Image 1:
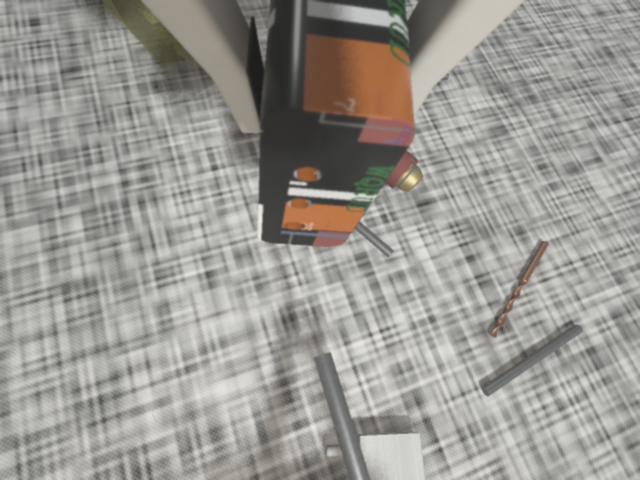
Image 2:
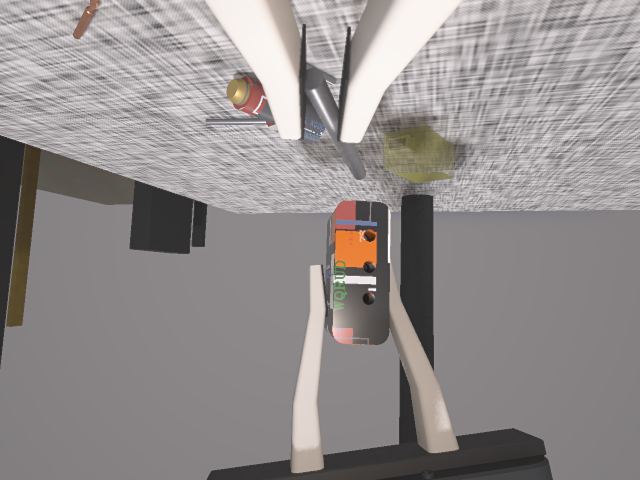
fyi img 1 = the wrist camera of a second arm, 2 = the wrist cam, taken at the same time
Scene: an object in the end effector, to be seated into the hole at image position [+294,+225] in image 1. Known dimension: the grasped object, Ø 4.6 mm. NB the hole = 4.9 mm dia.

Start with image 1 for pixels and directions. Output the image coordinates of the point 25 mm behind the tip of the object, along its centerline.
(354, 461)
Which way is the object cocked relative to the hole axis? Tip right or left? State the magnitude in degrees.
left, 19°
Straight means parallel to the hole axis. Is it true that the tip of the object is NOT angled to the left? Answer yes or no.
no
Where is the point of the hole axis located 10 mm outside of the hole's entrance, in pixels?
(292, 267)
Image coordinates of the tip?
(322, 354)
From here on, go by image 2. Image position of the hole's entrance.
(369, 235)
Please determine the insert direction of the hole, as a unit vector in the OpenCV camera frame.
[-0.07, 0.13, 0.99]
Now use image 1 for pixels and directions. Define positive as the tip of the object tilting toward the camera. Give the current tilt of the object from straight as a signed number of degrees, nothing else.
3
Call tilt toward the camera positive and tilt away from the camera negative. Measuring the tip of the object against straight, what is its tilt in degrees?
+3°
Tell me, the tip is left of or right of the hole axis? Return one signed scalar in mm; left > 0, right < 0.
-7.5
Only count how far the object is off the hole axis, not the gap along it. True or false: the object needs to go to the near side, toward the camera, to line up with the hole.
True
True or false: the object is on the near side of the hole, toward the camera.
False
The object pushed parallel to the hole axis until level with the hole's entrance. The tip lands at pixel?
(323, 250)
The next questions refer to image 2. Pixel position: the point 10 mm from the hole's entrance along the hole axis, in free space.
(375, 232)
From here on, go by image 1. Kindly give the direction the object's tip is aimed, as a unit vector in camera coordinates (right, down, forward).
[-0.30, -0.91, 0.27]
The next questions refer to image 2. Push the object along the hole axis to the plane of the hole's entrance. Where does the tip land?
(347, 192)
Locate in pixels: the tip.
(359, 173)
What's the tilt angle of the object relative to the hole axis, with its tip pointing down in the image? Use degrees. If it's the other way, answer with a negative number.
1
